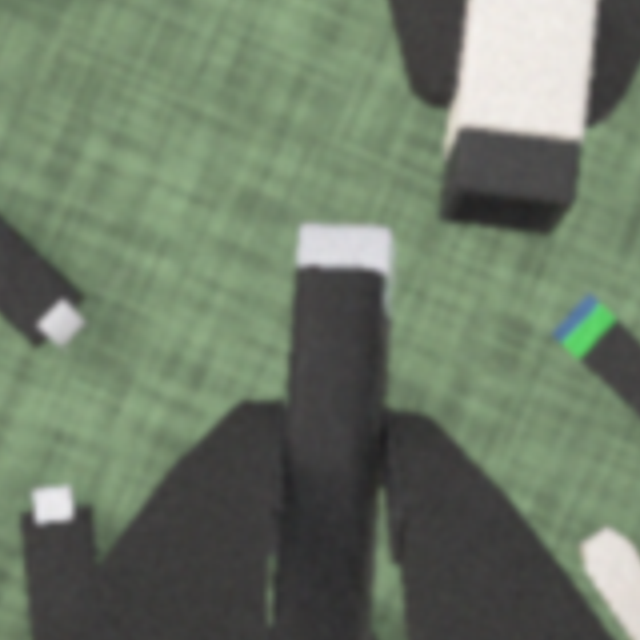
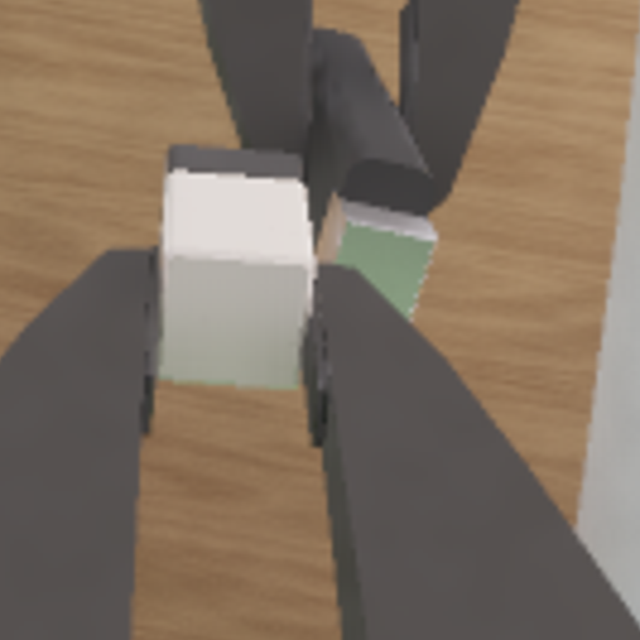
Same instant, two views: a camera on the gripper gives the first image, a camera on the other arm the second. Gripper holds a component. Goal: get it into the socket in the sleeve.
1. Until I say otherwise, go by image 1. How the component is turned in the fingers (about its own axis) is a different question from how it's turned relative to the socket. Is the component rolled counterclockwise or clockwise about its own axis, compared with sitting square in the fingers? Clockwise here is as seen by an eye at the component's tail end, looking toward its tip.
Counterclockwise
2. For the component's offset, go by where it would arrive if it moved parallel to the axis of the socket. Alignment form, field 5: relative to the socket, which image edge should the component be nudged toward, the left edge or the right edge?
Right edge
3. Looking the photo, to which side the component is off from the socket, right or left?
Left
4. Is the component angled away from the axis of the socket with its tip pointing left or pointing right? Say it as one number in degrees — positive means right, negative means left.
-3
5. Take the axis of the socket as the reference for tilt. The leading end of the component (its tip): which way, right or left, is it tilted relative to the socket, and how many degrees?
Left, 3°
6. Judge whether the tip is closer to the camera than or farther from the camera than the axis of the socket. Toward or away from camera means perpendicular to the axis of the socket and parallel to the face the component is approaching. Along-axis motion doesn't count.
Farther
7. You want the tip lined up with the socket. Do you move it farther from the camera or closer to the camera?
Closer
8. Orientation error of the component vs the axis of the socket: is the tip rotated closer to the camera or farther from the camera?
Closer
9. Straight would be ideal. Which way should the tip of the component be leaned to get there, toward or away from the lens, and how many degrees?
Away from the lens, 3°
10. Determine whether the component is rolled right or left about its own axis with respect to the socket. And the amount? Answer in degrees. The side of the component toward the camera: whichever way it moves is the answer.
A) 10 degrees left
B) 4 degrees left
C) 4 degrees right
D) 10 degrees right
A
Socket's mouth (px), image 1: (504, 212)
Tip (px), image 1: (349, 236)
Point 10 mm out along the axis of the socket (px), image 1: (494, 303)
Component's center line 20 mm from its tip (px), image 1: (336, 415)
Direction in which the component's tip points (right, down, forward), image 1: [0.08, -0.99, 0.13]
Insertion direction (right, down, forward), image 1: [0.13, -0.98, 0.18]
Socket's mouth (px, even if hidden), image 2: (228, 208)
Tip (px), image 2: (378, 272)
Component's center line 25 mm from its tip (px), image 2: (344, 185)
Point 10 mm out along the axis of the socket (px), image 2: (227, 168)
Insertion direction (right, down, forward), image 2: [0.00, 0.43, -0.90]
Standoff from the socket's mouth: 2.7 mm
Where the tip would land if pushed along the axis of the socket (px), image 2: (380, 284)
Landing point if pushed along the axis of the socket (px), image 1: (352, 212)
